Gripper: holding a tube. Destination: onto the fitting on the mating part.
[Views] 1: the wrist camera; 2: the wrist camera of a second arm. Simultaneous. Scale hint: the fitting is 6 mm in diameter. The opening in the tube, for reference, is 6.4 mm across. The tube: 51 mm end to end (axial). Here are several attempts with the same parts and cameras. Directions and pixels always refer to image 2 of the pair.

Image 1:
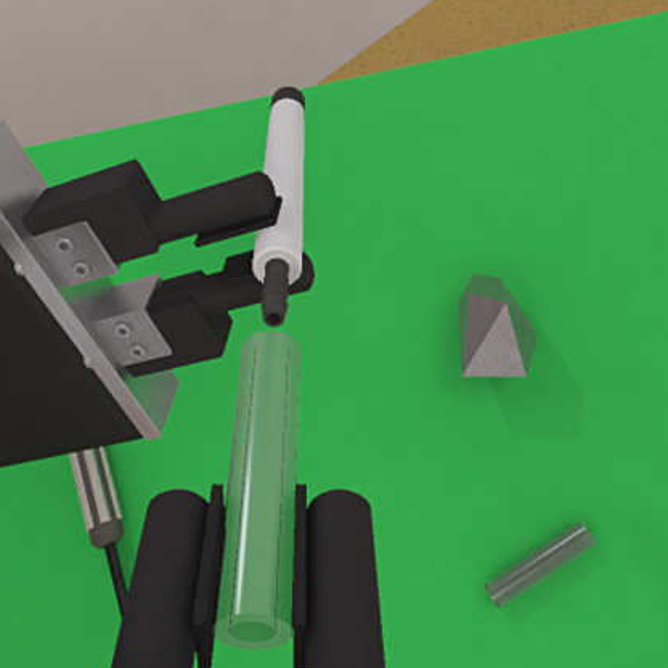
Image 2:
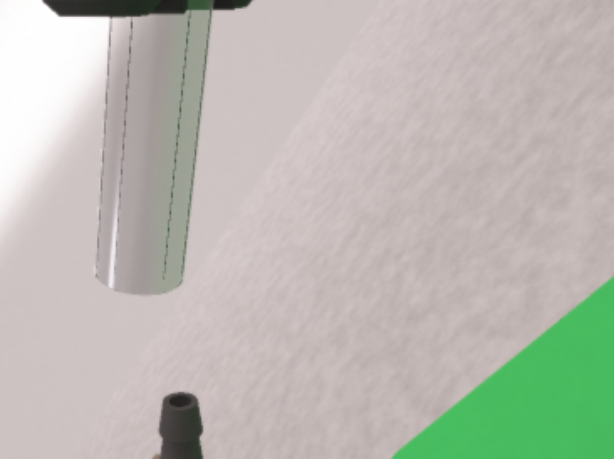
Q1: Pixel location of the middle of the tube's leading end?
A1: (139, 276)
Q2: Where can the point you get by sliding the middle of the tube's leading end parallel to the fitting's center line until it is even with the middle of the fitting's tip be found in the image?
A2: (143, 390)
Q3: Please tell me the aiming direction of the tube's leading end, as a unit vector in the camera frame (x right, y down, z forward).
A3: [-0.13, 0.90, 0.42]
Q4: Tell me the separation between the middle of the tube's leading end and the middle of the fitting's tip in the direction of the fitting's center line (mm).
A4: 16.6 mm

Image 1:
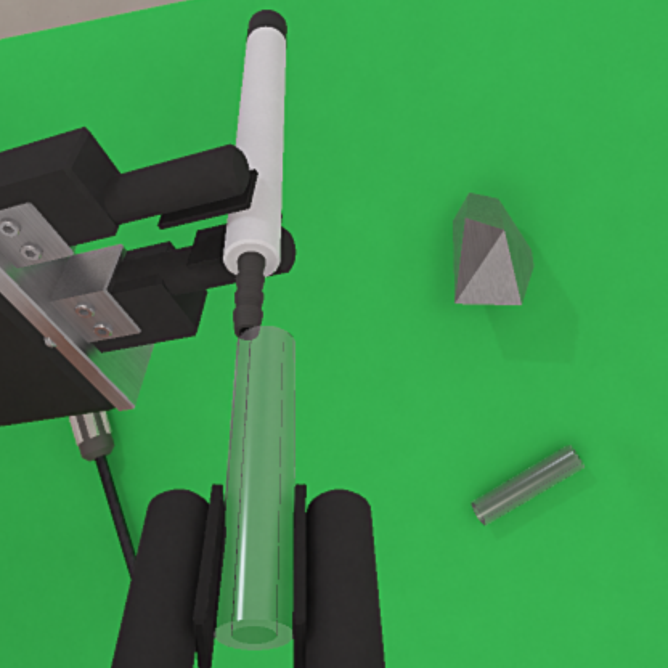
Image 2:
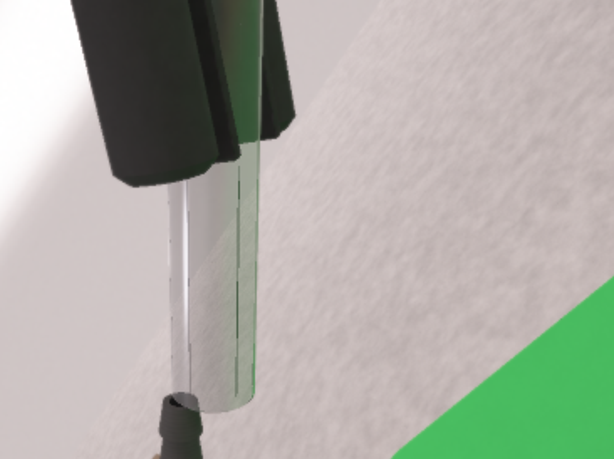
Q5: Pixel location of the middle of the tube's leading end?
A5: (213, 392)
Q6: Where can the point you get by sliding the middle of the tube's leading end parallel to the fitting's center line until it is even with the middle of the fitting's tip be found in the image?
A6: (213, 393)
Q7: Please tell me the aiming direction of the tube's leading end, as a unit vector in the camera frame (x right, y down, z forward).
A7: [-0.01, 0.93, 0.36]
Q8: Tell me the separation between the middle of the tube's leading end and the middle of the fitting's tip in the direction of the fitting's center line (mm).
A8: 0.1 mm

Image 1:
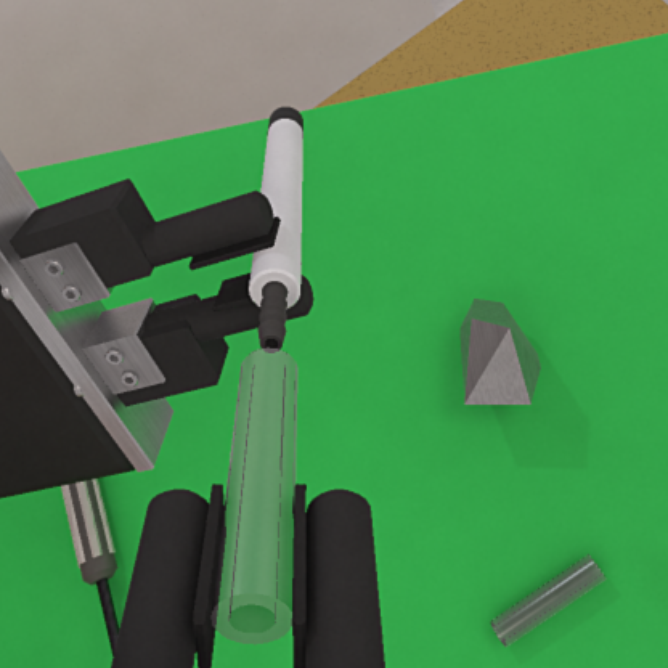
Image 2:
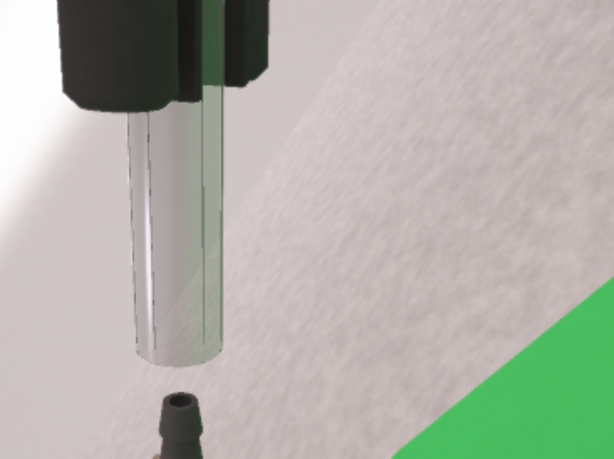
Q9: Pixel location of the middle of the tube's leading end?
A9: (179, 348)
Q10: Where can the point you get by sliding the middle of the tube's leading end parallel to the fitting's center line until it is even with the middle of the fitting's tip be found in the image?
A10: (180, 401)
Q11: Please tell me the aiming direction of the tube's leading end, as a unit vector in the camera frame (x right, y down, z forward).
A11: [-0.01, 0.93, 0.36]
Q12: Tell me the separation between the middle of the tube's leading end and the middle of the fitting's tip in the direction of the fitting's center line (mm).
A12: 7.8 mm

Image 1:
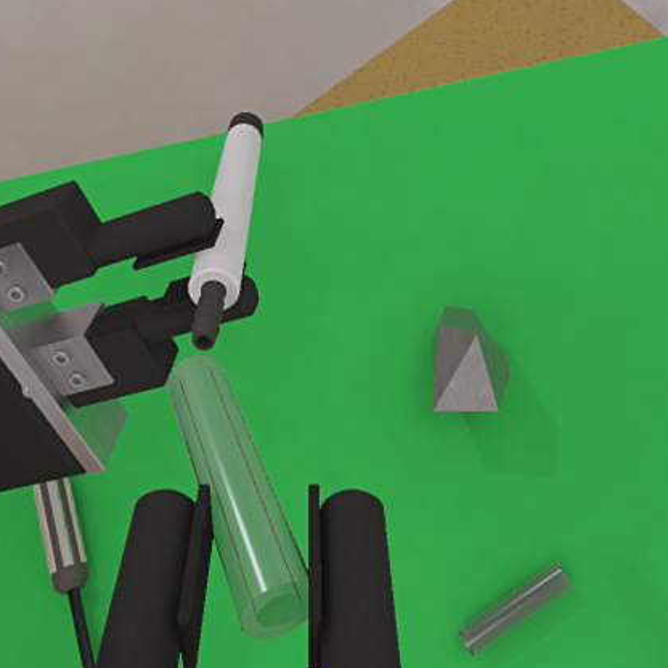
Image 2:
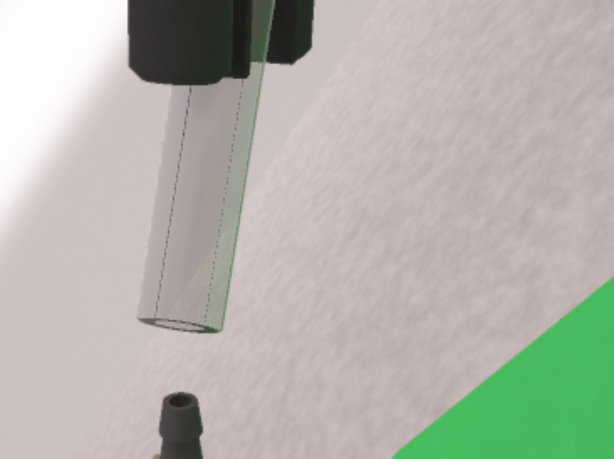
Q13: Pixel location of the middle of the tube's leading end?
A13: (179, 325)
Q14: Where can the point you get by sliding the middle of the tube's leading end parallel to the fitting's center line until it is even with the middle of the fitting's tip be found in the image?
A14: (180, 401)
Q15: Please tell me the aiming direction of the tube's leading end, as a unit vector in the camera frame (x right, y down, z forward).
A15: [-0.16, 0.99, 0.04]
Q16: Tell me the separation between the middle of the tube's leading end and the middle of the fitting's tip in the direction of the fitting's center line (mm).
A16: 11.0 mm

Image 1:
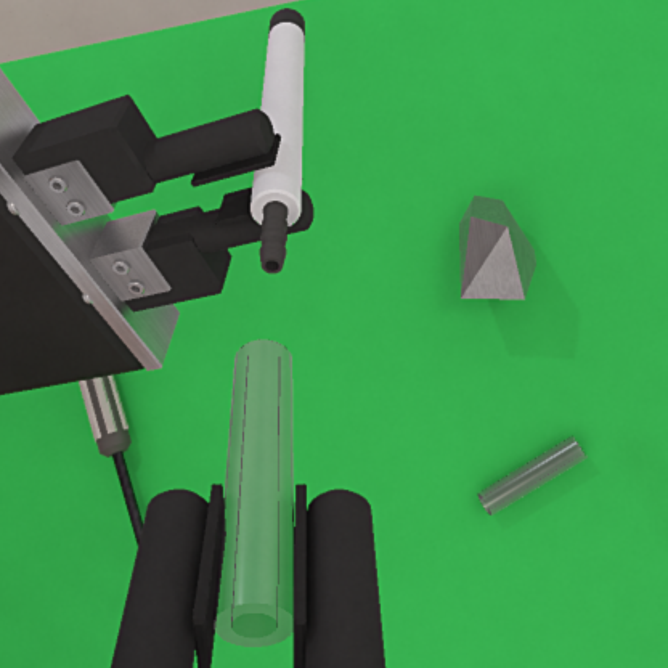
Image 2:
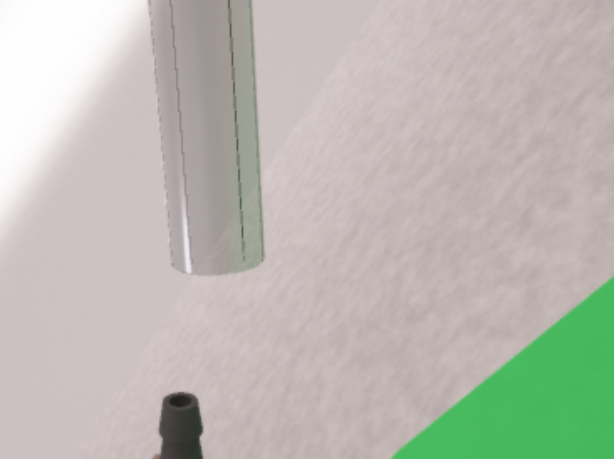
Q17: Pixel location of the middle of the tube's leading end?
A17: (217, 262)
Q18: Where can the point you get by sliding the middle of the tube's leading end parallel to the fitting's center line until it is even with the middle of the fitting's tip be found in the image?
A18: (217, 413)
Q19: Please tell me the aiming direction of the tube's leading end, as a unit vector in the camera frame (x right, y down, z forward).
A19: [0.06, 0.95, 0.31]
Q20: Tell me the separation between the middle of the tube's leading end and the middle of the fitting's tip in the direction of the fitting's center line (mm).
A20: 20.8 mm

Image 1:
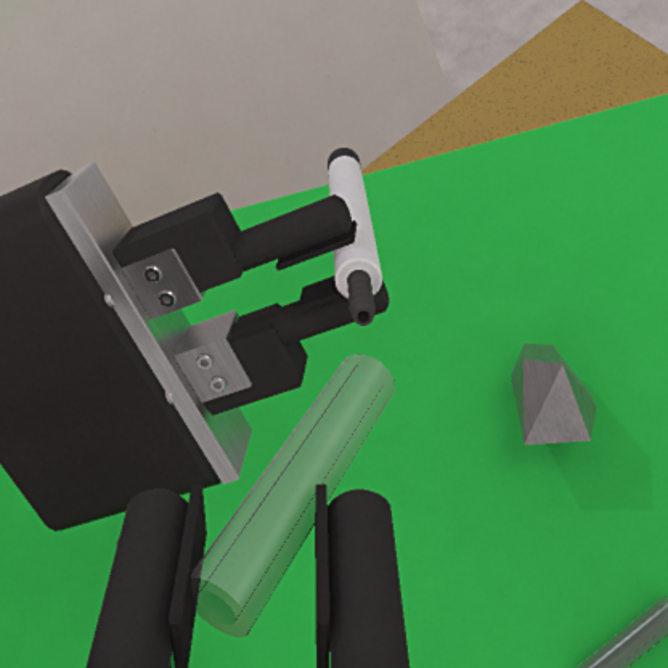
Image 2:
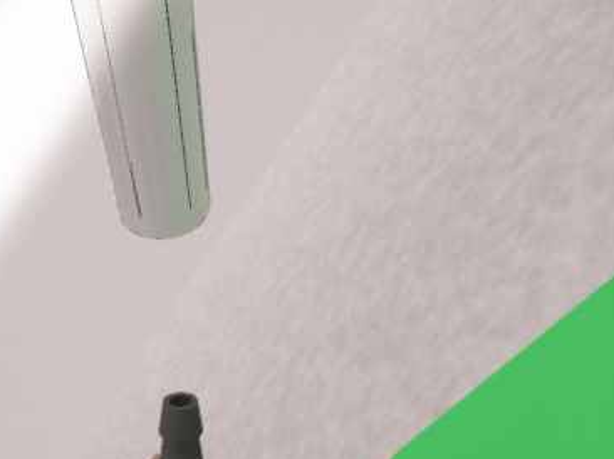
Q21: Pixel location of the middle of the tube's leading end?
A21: (164, 206)
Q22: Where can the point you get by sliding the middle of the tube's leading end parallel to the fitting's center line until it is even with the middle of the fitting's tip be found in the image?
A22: (168, 401)
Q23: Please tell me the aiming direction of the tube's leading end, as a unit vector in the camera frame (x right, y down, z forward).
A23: [0.03, 0.63, 0.78]
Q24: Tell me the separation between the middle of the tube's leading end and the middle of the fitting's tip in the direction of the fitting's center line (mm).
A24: 26.7 mm
